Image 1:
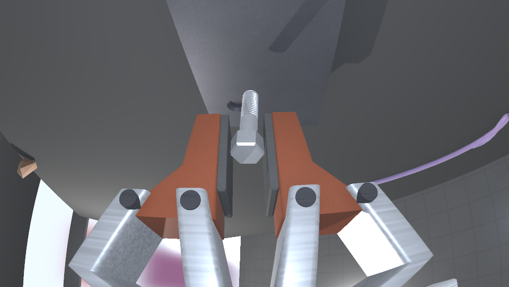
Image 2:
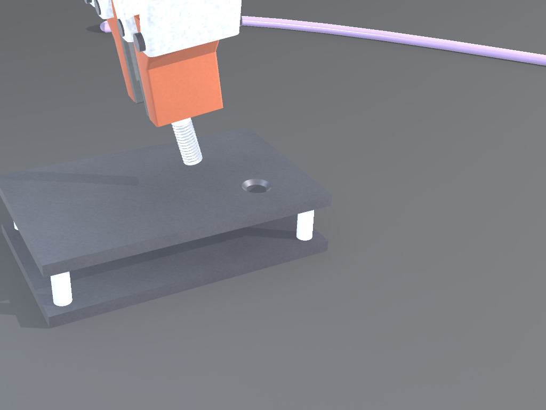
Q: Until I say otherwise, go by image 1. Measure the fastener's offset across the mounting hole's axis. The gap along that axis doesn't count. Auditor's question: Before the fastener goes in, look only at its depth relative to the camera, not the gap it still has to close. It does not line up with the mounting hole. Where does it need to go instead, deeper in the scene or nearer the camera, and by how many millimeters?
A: Deeper in the scene, 18.6 mm

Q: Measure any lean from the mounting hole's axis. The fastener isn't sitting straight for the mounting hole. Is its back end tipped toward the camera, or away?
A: Toward

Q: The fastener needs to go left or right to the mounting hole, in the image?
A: Left

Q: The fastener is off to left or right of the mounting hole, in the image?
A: Right

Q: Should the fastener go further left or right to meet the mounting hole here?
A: left
